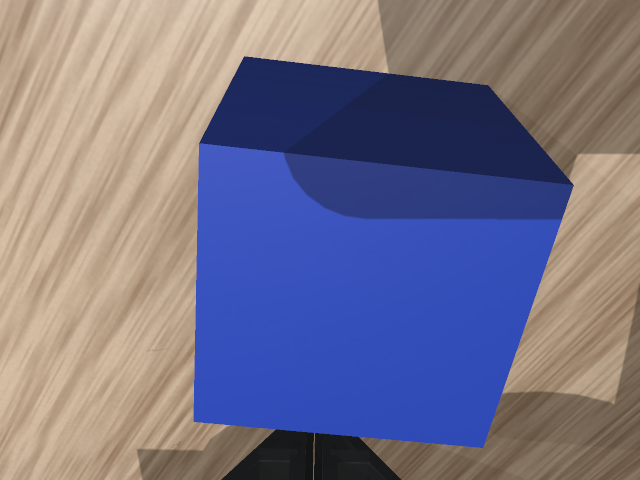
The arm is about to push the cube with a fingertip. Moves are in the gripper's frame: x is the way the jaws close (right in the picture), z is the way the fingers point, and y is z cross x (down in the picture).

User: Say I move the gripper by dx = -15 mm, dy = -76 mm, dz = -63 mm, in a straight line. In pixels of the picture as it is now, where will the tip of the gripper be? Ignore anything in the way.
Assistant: (3, 288)

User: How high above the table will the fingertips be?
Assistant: 67 mm

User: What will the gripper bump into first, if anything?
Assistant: The cube

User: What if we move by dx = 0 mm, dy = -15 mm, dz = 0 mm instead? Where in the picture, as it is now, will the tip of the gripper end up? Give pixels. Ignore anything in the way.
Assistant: (315, 377)
